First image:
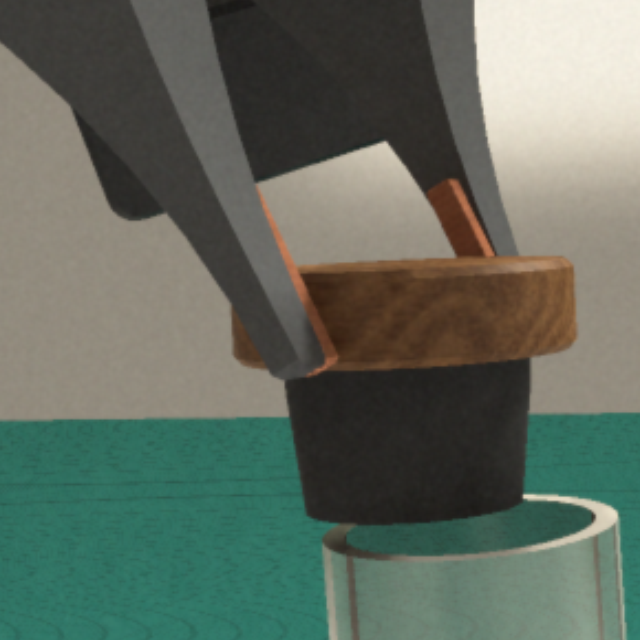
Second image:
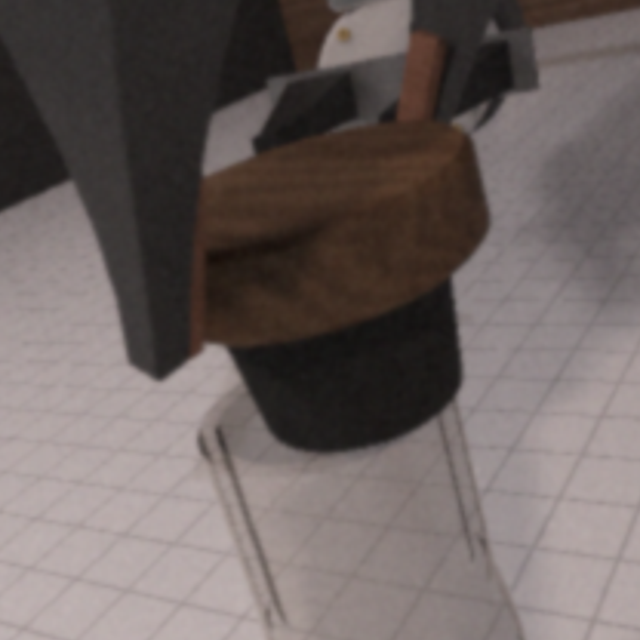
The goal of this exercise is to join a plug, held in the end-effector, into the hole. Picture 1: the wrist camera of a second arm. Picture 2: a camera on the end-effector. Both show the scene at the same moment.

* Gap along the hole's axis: 0.0022 m
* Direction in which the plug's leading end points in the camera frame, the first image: [0.04, 1.00, 0.06]
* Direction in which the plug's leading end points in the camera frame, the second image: [0.28, 0.87, 0.40]
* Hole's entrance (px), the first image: (471, 525)
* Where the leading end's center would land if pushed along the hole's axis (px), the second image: (367, 407)
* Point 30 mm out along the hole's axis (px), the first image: (453, 275)
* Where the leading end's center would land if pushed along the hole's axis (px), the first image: (416, 523)
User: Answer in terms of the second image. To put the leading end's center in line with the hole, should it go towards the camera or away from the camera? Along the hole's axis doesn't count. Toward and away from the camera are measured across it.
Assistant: Away
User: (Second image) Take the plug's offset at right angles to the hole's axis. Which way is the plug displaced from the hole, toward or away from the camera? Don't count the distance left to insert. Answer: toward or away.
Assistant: toward
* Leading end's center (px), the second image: (363, 392)
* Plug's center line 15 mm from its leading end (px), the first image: (409, 381)
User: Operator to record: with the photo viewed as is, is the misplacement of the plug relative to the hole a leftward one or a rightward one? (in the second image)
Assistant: Rightward
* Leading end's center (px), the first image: (415, 505)
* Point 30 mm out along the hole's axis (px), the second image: (261, 189)
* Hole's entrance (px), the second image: (323, 401)
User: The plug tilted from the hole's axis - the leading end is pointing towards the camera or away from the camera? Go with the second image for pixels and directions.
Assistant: Away
